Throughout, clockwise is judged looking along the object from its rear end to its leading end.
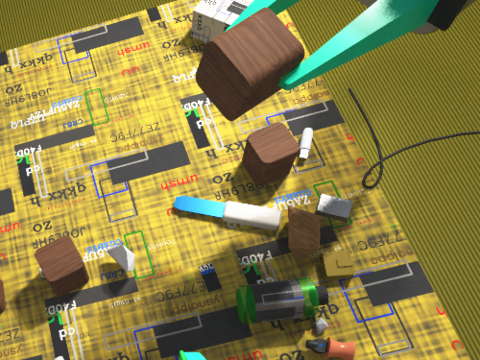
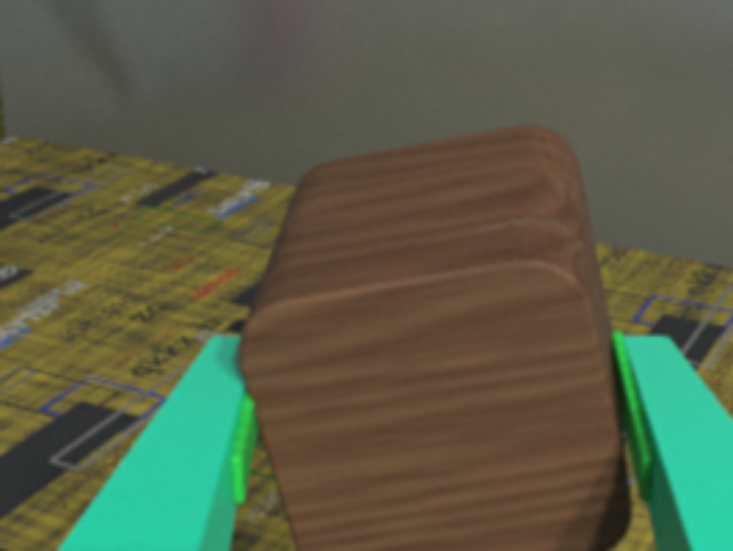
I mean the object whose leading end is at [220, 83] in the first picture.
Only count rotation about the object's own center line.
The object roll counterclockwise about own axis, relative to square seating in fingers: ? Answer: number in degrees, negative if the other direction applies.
13
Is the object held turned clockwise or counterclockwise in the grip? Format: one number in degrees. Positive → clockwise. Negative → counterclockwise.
-13
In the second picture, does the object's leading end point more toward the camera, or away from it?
Away
